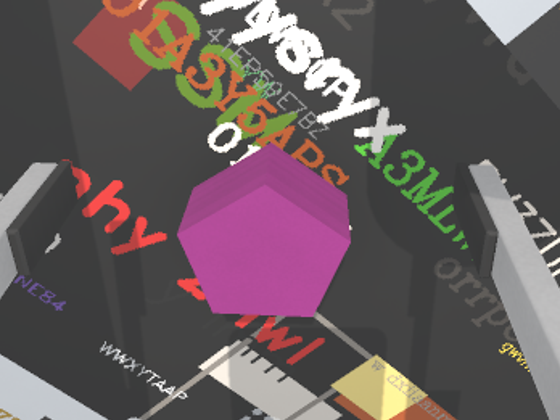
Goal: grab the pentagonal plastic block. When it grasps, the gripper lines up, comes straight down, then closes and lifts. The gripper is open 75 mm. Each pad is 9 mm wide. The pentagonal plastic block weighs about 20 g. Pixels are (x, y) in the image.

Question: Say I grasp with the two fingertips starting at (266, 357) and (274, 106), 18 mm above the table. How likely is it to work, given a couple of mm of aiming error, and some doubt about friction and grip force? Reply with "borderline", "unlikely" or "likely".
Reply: borderline
